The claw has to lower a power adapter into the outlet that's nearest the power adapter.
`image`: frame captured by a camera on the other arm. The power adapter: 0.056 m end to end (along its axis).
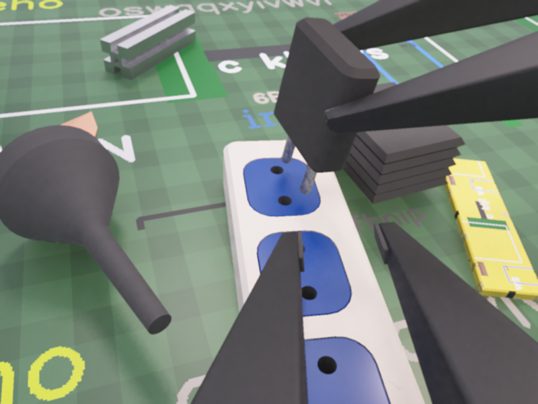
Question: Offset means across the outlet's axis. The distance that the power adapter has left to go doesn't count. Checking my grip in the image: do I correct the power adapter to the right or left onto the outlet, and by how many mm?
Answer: Left, 5.1 mm
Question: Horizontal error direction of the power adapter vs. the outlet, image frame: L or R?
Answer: R
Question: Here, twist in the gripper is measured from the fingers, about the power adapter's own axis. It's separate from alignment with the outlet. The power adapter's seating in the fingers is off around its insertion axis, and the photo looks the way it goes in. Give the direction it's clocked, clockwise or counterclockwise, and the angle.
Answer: counterclockwise, 13°
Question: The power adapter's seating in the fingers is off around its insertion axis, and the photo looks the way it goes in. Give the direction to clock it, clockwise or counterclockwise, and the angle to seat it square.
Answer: clockwise, 13°
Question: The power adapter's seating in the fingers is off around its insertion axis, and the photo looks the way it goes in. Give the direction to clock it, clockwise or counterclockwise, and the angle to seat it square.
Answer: clockwise, 13°
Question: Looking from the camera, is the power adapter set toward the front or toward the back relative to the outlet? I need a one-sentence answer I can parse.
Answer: It is set toward the back.
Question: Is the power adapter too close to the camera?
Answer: No.
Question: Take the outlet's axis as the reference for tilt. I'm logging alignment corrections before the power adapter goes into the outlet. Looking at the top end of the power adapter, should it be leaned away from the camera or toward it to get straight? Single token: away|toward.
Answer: toward
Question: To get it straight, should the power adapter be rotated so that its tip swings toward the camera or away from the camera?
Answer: Away from the camera
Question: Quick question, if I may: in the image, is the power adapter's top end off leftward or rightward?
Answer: It is off 8° rightward.
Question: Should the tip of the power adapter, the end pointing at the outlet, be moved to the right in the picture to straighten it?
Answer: Yes
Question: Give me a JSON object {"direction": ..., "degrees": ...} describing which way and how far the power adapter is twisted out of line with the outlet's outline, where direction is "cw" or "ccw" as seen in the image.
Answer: {"direction": "ccw", "degrees": 13}
